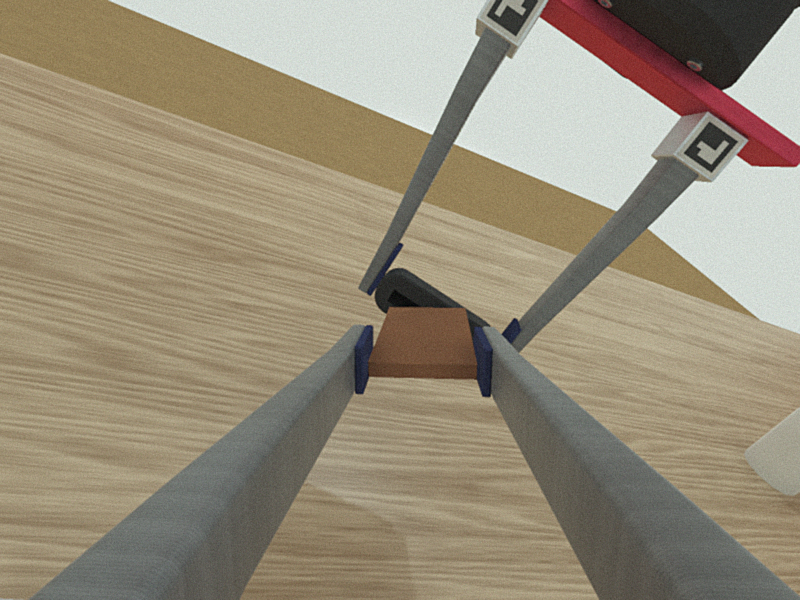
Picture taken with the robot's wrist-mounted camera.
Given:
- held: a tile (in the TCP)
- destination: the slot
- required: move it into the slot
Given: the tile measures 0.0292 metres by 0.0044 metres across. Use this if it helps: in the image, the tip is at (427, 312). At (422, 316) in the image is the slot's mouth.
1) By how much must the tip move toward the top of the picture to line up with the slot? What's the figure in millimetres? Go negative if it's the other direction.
-2
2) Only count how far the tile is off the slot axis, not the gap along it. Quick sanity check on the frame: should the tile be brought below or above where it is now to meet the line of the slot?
Below
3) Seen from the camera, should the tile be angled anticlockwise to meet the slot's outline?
No
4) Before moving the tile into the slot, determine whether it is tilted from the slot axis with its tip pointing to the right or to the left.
Right
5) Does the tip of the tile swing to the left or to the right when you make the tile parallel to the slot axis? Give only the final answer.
Left
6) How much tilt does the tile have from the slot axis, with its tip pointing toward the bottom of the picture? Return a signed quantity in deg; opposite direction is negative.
-4
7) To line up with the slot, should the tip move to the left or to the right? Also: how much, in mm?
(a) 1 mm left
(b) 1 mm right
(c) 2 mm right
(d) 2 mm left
d
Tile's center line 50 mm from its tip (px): (422, 361)
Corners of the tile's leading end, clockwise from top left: (389, 307), (465, 308), (465, 318), (389, 317)
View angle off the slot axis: 12°
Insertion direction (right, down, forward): [0.05, -0.18, 0.98]
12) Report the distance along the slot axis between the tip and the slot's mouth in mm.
Hard to tell from nearly end-on: roughly 0 to 10 mm. A look from the side would settle it.
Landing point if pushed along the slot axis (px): (427, 311)
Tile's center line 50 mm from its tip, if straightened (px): (427, 349)
